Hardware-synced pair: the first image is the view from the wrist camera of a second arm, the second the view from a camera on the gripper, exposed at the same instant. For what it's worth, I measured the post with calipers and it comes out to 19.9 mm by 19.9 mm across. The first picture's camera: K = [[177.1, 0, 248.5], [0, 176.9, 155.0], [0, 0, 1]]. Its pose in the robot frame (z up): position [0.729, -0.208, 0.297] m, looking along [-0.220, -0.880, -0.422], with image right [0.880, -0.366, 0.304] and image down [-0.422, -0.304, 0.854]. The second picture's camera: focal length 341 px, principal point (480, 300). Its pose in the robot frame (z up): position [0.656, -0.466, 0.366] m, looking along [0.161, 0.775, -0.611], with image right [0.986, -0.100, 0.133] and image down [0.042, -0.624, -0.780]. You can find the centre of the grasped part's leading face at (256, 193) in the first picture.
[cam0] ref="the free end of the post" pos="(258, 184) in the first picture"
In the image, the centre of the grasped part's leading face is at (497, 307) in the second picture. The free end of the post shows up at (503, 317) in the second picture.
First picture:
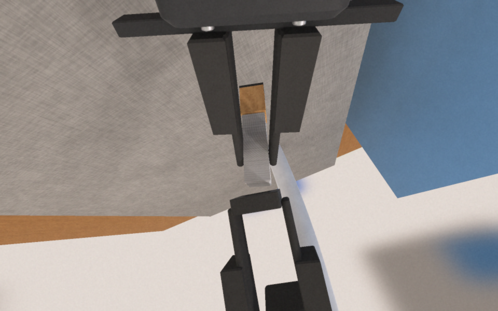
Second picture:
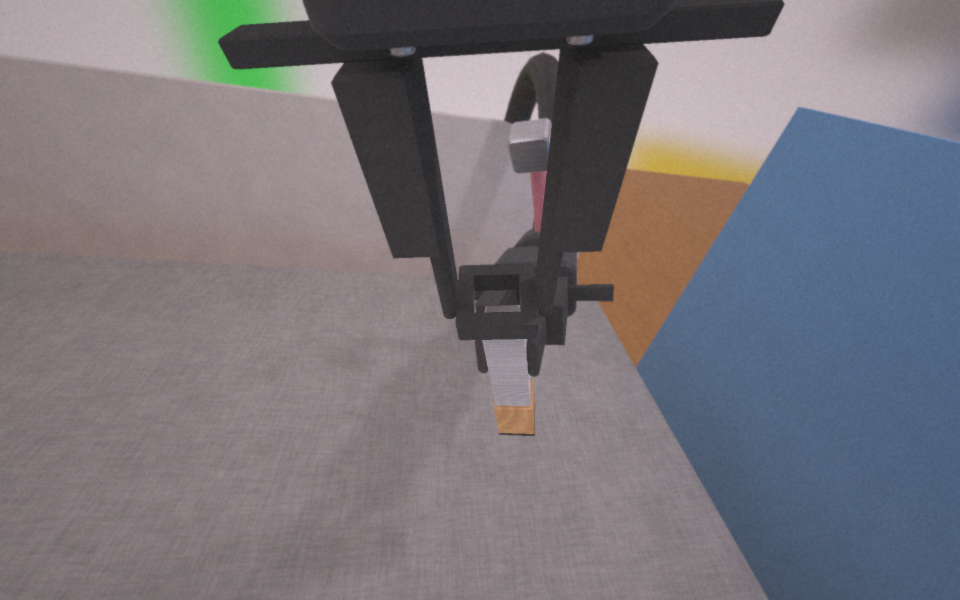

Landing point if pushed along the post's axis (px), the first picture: (256, 185)
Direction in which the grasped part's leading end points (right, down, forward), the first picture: [-0.19, -0.97, 0.17]
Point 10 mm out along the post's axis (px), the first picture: (259, 197)
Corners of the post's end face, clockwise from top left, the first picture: (246, 183), (269, 181), (270, 185), (249, 187)
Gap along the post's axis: 0.0069 m
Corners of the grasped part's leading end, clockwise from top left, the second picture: (461, 280), (531, 278), (538, 339), (458, 340)
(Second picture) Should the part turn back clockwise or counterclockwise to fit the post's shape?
clockwise
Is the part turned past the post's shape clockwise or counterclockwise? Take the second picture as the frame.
counterclockwise
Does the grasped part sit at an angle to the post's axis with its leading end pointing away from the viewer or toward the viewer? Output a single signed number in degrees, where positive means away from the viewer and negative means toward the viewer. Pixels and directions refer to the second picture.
12.1
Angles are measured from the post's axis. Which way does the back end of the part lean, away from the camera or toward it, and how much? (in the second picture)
Toward the camera, 12.1 degrees.
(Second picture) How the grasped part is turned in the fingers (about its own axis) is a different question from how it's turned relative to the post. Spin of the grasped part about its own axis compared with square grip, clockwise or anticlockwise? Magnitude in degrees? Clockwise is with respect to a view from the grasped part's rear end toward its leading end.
0.0 degrees
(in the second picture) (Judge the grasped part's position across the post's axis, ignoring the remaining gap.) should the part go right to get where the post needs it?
yes
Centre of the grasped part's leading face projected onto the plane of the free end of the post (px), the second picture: (498, 318)
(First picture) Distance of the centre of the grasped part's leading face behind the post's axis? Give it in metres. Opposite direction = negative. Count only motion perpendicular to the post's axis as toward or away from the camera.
0.0009
